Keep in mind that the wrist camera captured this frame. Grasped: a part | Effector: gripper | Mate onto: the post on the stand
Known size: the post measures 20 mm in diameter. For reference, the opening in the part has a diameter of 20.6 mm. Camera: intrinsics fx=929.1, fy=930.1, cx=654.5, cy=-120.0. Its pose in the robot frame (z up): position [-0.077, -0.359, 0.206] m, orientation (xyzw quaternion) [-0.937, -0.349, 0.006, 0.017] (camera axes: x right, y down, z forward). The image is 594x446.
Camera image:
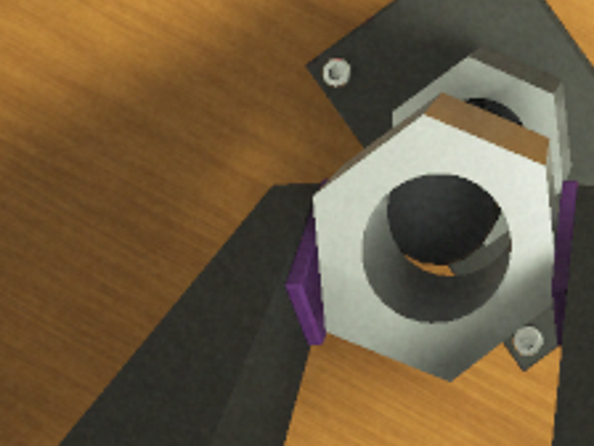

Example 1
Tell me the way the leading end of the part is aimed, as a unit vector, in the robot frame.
[-0.06, -0.05, -1.00]
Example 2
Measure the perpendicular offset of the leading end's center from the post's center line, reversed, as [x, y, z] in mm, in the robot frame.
[-2.4, -2.2, 0.0]
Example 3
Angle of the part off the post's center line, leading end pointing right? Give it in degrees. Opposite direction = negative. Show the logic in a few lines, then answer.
Leading end at (453, 209)
10 mm back along its center line: (444, 230)
If it were straight, that would be at (439, 231)
The difference has a component of 5.2 px right
At about 6.83 px/mm, that's 5.2 / 6.83 = 0.8 mm
Its rear end leans asin(0.8 / 10) = 5° that way, so its leading end points left
Answer: -5
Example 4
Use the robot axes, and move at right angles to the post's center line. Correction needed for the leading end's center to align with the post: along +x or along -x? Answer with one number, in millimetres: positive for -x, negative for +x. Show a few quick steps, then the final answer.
Move right ≈ -3.2 mm, along [0.76, 0.65, 0.00]
Move toward the bottom of the picture ≈ 0.1 mm, along [0.65, -0.76, 0.00]
x: -3.2 × 0.76 + 0.1 × 0.65 = -2.4 mm
Answer: 2.4
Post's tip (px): (436, 205)
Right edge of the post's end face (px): (493, 205)
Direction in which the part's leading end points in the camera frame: [-0.08, 0.04, 1.00]
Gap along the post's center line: 2.4 mm
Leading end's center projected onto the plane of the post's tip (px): (457, 204)
